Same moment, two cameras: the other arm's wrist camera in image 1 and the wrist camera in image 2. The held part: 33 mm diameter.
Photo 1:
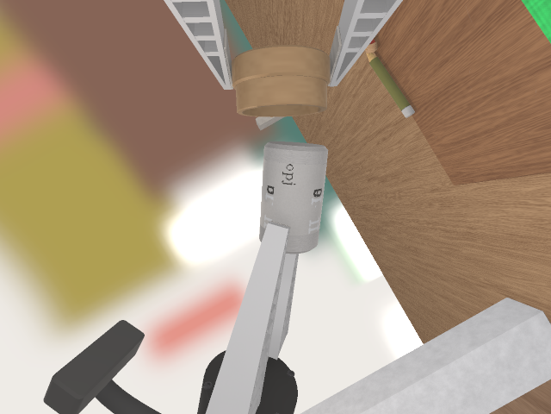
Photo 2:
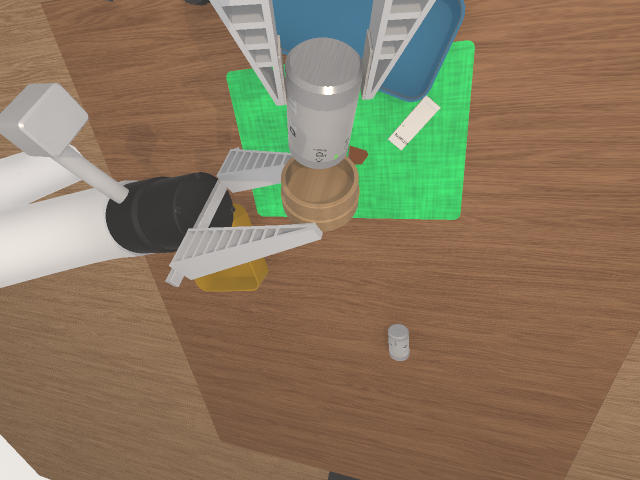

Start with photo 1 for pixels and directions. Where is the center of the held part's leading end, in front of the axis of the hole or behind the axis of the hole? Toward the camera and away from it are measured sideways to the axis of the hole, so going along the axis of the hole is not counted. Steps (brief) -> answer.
Photo 1: leading end at [296, 143], hole at [281, 111]
Photo 2: leading end at [318, 146], hole at [319, 176]
Let g be the gap along the axis, d the offset away from photo 1's camera, and s the offset to the right in photo 1
s ≈ 7.2 mm
In photo 1 it looks 16.2 mm out along the axis: 0.99 g + 0.13 d = 16.2
In photo 2 it looks -0.3 mm across the axis (right is positive): 0.98 d + 0.18 s = -0.3
Solving: g = 16.6 mm, d = -1.6 mm
Final answer: In front
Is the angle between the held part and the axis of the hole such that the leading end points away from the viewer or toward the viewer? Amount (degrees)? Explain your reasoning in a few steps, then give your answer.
Leading end at [296, 143]
50 mm back along its center line: [288, 234]
If it were straight, that would be at [298, 237]
The difference has a component of 2.3 px away from the viewer
At about 0.52 px/mm, that's 2.3 / 0.52 = 4.4 mm
Its rear end leans asin(4.4 / 50) = 5° that way, so its leading end points toward the viewer
Final answer: 5° toward
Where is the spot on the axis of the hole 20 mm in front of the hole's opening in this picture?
[282, 151]
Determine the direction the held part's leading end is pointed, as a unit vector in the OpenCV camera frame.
[0.06, -0.97, -0.25]
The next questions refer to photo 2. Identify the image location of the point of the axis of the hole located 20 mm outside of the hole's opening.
[319, 151]
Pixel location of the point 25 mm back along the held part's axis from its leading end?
[320, 113]
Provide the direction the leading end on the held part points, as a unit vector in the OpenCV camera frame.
[-0.04, 0.42, 0.91]
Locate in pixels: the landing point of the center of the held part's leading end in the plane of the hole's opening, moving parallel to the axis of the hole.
[318, 166]
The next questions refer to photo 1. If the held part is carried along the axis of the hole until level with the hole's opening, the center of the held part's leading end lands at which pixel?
[295, 110]
